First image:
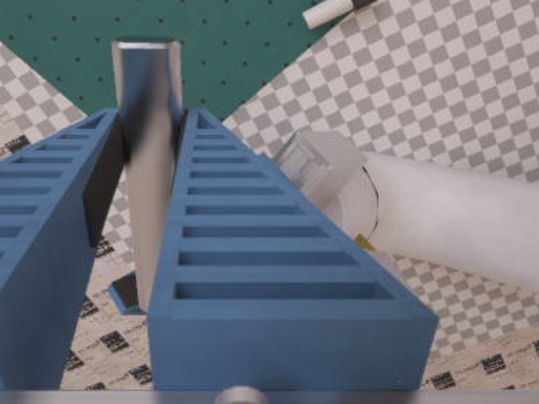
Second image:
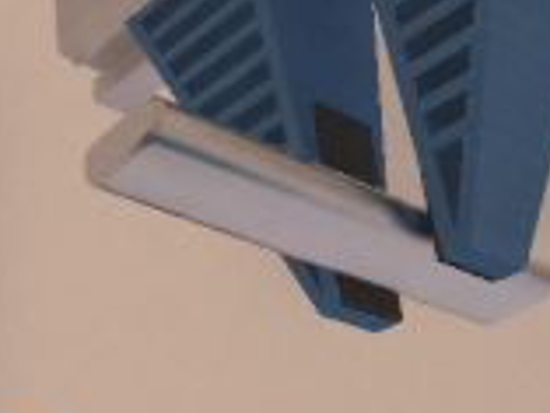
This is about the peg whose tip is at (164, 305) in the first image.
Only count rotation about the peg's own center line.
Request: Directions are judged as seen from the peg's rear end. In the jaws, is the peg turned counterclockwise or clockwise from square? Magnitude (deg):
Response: clockwise, 4°

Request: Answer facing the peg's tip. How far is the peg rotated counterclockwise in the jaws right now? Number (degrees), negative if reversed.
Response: 4

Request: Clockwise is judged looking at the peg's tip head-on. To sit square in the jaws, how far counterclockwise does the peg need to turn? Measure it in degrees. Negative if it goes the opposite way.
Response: -4

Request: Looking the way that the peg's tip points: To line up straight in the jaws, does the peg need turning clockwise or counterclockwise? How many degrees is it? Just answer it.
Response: counterclockwise, 4°
